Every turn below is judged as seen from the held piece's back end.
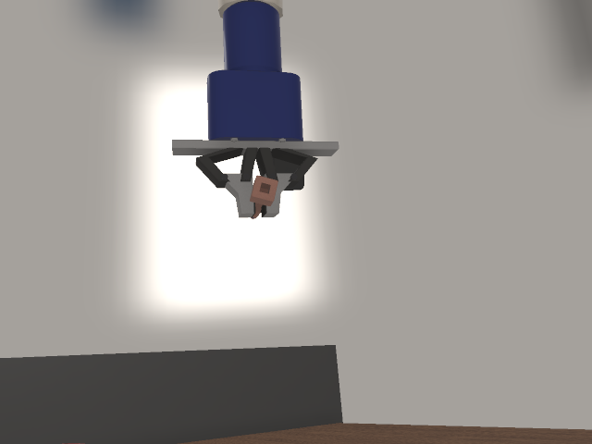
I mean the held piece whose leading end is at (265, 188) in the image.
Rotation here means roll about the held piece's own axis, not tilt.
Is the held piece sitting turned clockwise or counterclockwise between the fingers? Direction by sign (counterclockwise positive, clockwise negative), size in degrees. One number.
+16
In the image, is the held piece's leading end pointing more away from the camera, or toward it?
Toward
